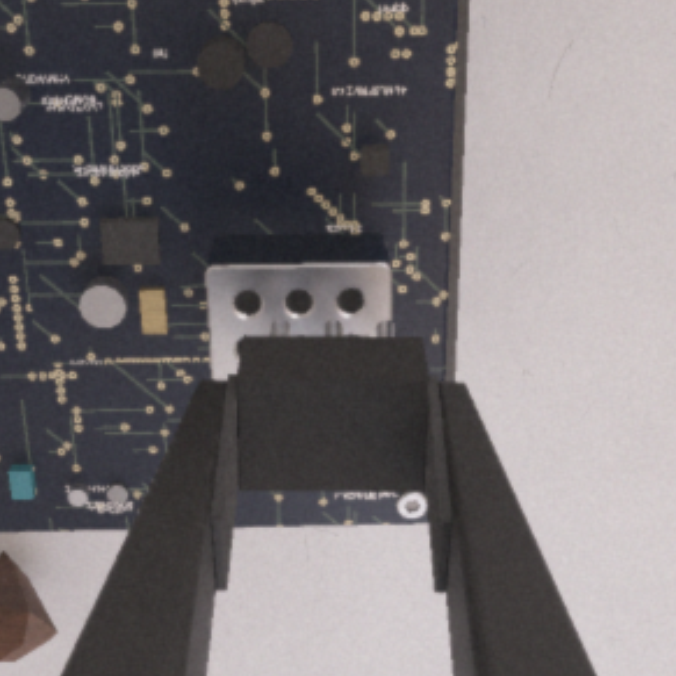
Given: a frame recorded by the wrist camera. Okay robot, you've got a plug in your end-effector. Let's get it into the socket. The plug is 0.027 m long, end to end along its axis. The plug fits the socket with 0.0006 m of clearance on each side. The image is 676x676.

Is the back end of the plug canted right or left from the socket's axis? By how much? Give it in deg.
Left, 1°
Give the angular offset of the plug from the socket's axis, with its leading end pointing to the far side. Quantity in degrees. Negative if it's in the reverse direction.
2
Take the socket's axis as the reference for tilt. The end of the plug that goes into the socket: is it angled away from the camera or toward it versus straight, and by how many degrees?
Away from the camera, 2°
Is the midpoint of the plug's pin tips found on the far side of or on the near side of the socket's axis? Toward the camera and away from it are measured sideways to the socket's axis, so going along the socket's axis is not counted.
Far side
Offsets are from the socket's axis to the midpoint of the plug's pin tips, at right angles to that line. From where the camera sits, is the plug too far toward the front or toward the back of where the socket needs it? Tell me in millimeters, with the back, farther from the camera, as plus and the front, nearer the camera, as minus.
+2.0 mm
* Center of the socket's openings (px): x=299, y=326
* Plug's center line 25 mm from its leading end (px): x=332, y=428
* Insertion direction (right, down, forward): [-0.03, -0.40, 0.92]
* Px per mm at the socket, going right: 6.4
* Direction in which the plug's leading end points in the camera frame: [0.00, -0.37, 0.93]
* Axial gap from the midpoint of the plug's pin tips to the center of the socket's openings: 5.6 mm
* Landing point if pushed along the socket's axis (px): x=332, y=337
